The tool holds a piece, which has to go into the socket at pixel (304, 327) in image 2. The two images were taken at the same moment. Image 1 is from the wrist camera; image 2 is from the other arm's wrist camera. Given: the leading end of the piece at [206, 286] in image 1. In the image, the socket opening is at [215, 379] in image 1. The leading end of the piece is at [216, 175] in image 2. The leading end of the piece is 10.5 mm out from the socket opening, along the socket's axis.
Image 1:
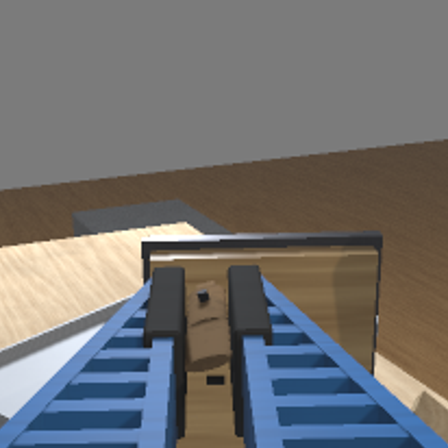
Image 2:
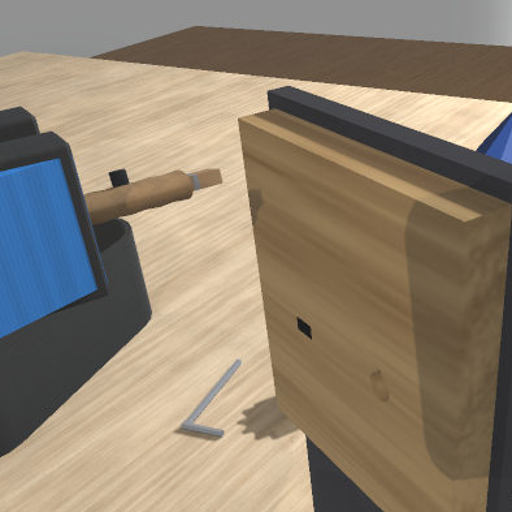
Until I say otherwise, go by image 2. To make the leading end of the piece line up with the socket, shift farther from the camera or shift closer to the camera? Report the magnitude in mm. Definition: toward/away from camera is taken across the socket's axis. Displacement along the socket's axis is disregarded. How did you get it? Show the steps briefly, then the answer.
Image 2: tip at [216, 175], socket at [304, 327]
Image 1: tip at [206, 286], socket at [215, 379]
Let g be the gap along the axis, d the offset away from image 2's camera, and s the offset downward in image 2
s ≈ -25.7 mm
In image 2 it looks 3.6 mm out along the axis: 0.91 g + 0.4 d + 0.05 s = 3.6
In image 1 it looks -1.1 mm across the axis (right is positive): -0.89 d + 0.46 s = -1.1
Solving: g = 10.7 mm, d = -12.0 mm
So: Farther, 12.0 mm
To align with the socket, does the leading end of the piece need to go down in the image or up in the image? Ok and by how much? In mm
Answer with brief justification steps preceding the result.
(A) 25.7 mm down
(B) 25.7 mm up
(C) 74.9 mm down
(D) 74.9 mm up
Tip at [216, 175], socket at [304, 327]
Gap along the axis ≈ 10.5 mm
Pushed straight in, it lands at [281, 157]
Its miss has a component of 168.1 px up in the image
Scale that way ≈ 6.55 px/mm
Offset = 168.1 / 6.55 = 25.7 mm
So: A
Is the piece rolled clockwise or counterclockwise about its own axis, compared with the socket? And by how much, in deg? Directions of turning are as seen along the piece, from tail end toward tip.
Counterclockwise, 15°
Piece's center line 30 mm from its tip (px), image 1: [207, 341]
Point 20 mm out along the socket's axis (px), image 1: [217, 421]
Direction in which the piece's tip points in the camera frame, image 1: [0.01, -0.37, 0.93]
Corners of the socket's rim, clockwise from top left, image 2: [296, 316], [310, 327], [311, 339], [298, 328]
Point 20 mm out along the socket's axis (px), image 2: [195, 371]
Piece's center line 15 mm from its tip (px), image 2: [113, 203]
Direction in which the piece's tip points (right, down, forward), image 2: [0.84, -0.36, 0.40]
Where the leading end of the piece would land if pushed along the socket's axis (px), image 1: [206, 270]
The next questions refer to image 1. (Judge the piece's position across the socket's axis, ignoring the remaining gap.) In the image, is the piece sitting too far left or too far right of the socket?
Left
